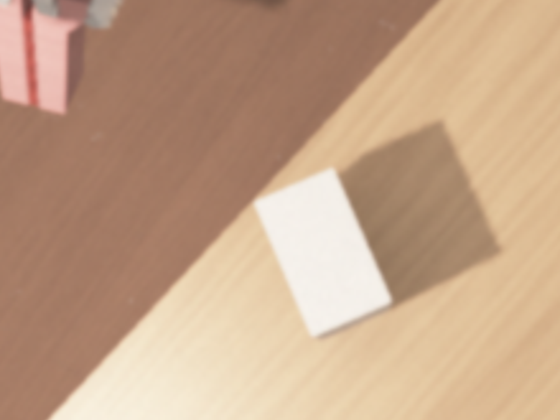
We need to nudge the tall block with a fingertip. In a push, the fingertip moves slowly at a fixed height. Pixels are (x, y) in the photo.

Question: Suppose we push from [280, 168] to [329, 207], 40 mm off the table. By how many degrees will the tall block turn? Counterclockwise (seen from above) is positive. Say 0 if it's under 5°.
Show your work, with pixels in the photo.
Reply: In the photo, it goes mostly right.
The center of mass is at [327, 261].
The push's line passes above the center of mass.
Pushing right, above the center of mass, turns it clockwise.
Answer: -23
